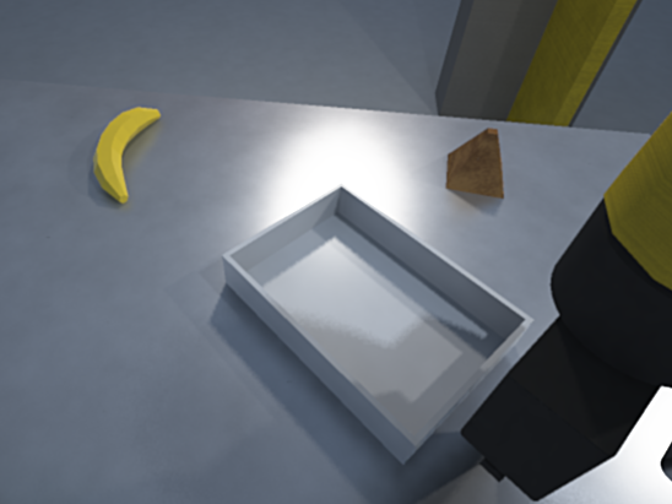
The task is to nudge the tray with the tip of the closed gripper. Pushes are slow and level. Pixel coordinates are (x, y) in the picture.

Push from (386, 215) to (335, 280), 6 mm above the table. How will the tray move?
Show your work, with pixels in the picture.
In the picture, it goes mostly down.
The center of mass is at (365, 304).
The push's line passes left of the center of mass.
Pushing down, left of the center of mass, turns it counterclockwise.
Answer: It slides, and turns counterclockwise by about 20° (seen from above).
